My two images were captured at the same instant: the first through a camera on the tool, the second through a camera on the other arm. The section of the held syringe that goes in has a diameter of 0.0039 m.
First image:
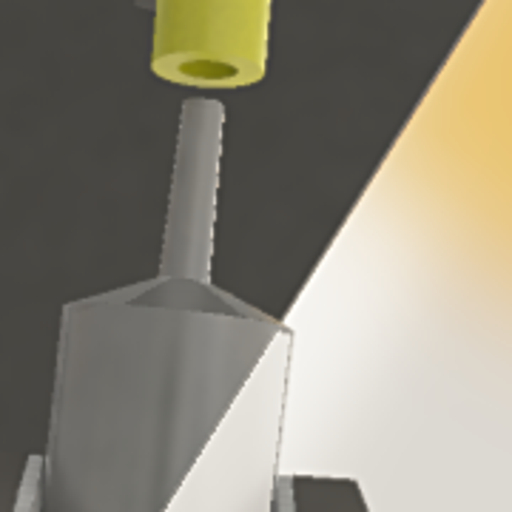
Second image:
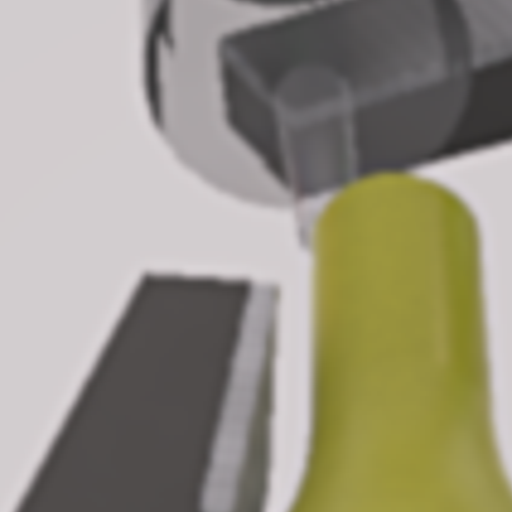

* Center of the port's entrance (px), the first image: (207, 69)
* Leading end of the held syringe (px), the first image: (203, 103)
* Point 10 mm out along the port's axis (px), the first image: (197, 203)
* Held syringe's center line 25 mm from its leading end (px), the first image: (166, 428)
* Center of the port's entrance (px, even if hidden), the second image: (396, 245)
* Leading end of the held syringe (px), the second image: (329, 233)
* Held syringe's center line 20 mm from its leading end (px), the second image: (303, 39)
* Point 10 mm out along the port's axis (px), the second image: (392, 134)
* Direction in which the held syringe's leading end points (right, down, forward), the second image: [0.06, 0.60, -0.80]
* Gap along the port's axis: 1.5 mm
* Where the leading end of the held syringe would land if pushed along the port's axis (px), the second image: (329, 251)
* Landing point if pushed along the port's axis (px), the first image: (205, 83)
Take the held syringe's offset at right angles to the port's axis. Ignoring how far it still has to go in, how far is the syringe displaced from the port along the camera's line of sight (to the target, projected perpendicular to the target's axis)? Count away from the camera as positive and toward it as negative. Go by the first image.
+3.3 mm
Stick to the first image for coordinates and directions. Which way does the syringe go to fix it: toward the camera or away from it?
Toward the camera, 3.3 mm.
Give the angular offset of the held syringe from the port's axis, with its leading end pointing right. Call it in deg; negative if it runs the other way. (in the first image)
2
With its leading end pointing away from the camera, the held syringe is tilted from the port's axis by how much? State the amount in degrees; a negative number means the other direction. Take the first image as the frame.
-4
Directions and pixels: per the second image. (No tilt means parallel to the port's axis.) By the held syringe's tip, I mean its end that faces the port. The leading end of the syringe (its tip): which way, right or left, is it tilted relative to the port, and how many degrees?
Right, 4°
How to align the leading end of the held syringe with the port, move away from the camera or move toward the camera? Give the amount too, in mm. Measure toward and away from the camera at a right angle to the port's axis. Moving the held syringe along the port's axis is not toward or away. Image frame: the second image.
Toward, 0.3 mm
